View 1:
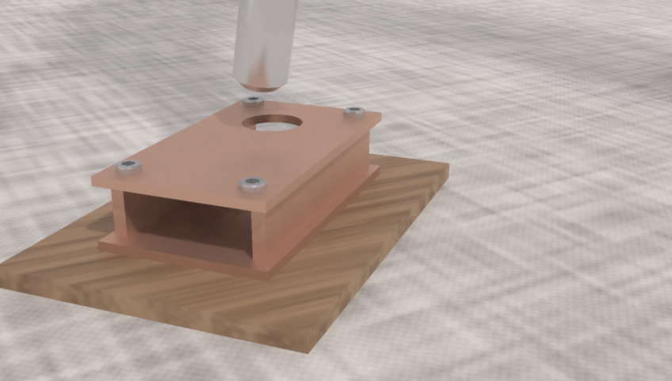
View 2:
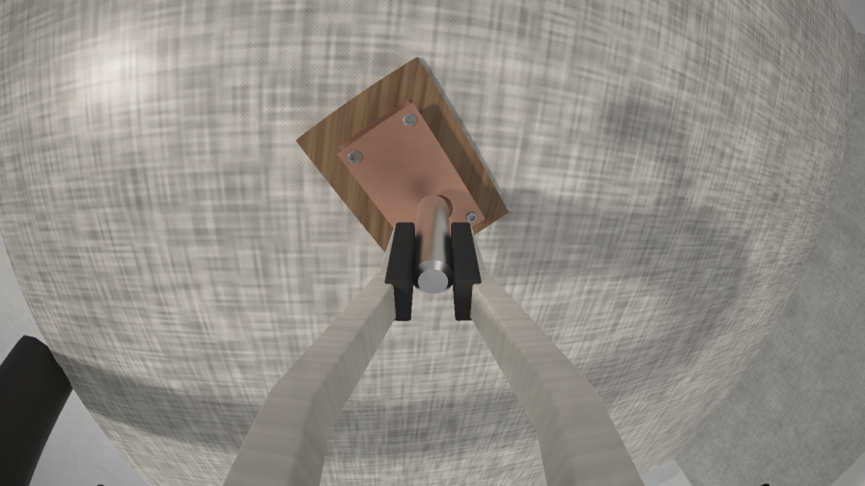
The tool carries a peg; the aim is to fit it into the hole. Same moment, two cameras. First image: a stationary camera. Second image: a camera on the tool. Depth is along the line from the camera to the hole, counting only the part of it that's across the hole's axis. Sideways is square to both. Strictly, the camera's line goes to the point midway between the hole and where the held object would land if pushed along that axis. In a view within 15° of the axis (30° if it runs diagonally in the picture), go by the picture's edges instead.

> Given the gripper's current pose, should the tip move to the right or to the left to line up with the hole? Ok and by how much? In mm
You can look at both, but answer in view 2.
Right, 1.2 mm

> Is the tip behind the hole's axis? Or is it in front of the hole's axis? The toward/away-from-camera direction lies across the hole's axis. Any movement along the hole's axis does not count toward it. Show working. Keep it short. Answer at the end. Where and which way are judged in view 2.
View 2: tip at (432, 207), hole at (437, 209)
View 1: tip at (259, 84), hole at (272, 122)
Let g be the gap along the axis, d the offset away from view 2's camera, and s the offset to the right in view 2
s ≈ -1.2 mm
In view 2 it looks -1.9 mm out along the axis: 0.43 g + 0.9 d + 0.01 s = -1.9
In view 1 it looks 9.0 mm out along the axis: 0.96 g + 0.24 d + 0.14 s = 9.0
Solving: g = 11.4 mm, d = -7.6 mm
=> In front

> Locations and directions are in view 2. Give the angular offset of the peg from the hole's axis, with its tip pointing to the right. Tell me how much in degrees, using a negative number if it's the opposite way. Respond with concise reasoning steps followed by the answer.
Tip at (432, 207)
50 mm back along its center line: (432, 270)
If it were straight, that would be at (464, 264)
The difference has a component of 30.1 px to the left
At about 3.1 px/mm, that's 30.1 / 3.1 = 9.7 mm
Its tail end leans asin(9.7 / 50) = 11° that way, so its tip points to the right
=> 11

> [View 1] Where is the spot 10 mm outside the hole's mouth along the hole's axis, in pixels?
(271, 83)

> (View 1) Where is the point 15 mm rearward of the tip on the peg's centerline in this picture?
(266, 23)

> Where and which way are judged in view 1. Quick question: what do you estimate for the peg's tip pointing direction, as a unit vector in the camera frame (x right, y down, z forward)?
[-0.15, 0.86, 0.48]

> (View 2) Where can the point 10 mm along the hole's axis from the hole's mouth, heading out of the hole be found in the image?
(442, 218)

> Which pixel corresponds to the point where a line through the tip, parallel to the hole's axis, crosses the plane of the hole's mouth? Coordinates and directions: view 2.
(427, 198)

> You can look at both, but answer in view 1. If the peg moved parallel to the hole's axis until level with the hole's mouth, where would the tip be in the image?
(261, 131)
